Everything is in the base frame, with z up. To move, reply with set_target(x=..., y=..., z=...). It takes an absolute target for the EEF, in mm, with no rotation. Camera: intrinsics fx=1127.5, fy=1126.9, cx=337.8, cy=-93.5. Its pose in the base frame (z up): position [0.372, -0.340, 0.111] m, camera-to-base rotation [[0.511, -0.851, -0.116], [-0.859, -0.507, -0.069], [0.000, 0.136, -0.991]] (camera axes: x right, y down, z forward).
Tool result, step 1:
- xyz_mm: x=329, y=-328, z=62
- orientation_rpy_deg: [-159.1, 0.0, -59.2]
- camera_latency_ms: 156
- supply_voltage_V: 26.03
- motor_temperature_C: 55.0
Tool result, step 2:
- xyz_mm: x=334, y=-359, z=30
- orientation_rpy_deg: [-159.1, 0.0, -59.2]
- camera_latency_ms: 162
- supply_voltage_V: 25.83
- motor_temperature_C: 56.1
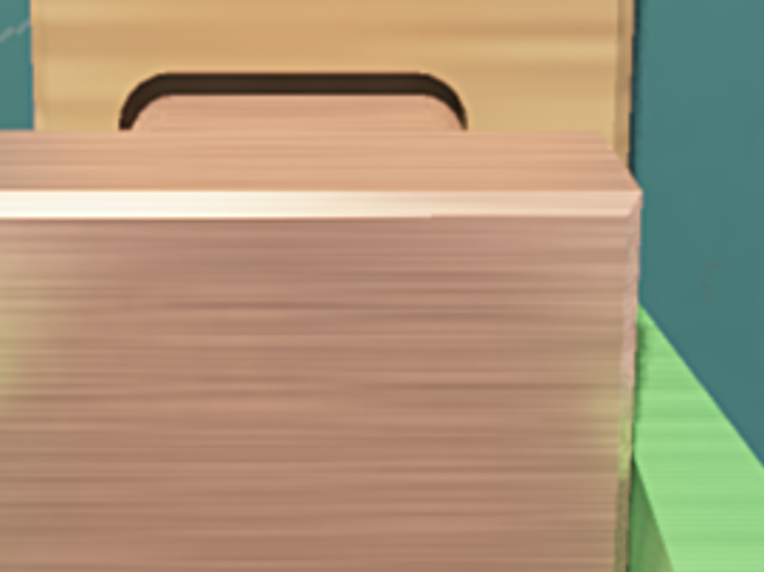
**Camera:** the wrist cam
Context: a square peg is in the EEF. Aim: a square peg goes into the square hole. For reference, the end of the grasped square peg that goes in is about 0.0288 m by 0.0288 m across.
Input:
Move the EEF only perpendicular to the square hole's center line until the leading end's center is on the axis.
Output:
set_target(x=334, y=-358, z=30)

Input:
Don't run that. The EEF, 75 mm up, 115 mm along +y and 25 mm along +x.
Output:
set_target(x=359, y=-244, z=105)
